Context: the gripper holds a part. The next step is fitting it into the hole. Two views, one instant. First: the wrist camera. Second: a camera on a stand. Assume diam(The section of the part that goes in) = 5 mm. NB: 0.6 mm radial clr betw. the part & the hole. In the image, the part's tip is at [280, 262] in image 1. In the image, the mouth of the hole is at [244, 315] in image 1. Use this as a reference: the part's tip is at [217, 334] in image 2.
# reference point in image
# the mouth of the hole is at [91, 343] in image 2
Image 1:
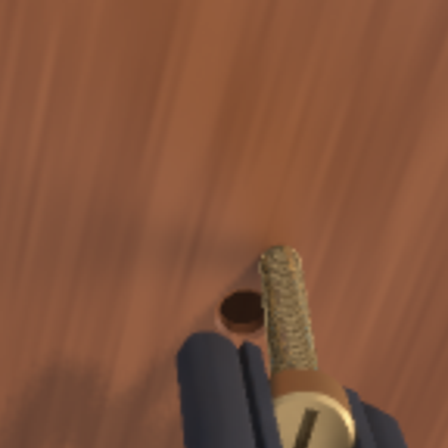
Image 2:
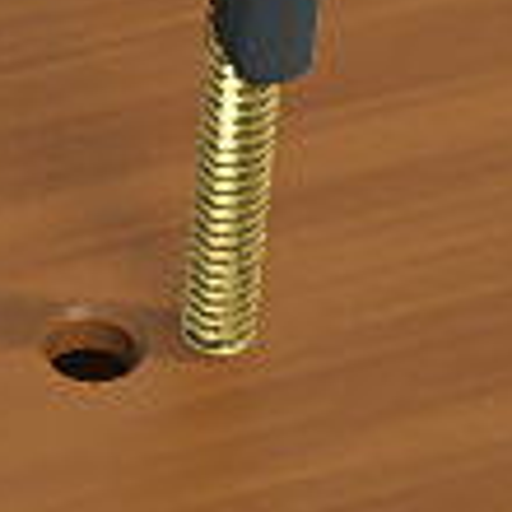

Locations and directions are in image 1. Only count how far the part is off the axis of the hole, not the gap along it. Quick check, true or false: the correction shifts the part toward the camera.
False
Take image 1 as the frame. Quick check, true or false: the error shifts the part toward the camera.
True
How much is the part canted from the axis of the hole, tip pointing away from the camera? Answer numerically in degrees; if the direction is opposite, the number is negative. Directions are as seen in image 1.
2
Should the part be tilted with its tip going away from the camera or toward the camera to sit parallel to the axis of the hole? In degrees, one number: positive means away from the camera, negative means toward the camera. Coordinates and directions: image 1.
-2
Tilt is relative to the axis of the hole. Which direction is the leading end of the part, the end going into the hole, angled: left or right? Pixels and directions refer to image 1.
right
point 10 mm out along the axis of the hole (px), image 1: [249, 355]
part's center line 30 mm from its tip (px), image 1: [296, 386]
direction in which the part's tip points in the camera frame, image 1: [0.02, -0.51, 0.86]
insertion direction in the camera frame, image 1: [-0.02, -0.54, 0.84]
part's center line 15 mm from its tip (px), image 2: [233, 158]
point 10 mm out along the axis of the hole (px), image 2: [99, 232]
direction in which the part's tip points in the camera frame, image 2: [0.02, 0.77, 0.64]
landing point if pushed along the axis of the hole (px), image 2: [217, 337]
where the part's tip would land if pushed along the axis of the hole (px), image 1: [279, 261]
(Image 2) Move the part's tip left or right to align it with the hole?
left
